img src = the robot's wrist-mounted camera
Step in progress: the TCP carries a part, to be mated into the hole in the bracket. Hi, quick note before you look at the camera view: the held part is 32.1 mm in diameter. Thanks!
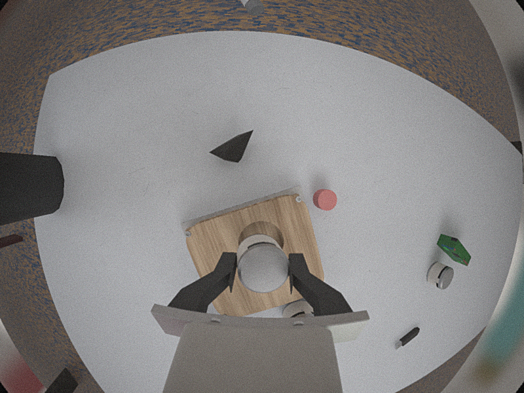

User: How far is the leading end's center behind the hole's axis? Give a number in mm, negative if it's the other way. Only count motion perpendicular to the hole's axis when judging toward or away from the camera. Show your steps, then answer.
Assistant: Leading end at [258, 253], hole at [261, 243]
Gap along the axis ≈ 11.0 mm
Pushed straight in, it lands at [257, 248]
Its miss has a component of 4.3 px away from the viewer
Scale that way ≈ 1.18 px/mm
Offset = 4.3 / 1.18 = 3.6 mm
Answer: 3.6
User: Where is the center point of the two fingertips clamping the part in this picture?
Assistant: [262, 258]
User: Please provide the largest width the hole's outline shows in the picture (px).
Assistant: 46 px
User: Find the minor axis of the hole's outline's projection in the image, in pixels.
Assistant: 43 px
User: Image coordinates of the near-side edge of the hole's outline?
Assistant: [256, 221]
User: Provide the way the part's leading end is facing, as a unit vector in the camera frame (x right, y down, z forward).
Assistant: [-0.14, -0.08, 0.99]
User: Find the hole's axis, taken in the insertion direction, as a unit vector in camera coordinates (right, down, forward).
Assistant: [-0.08, -0.07, 0.99]
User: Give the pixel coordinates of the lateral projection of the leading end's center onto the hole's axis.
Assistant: [262, 247]
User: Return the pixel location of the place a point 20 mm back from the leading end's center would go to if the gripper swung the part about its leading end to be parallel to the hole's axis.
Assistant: [260, 264]
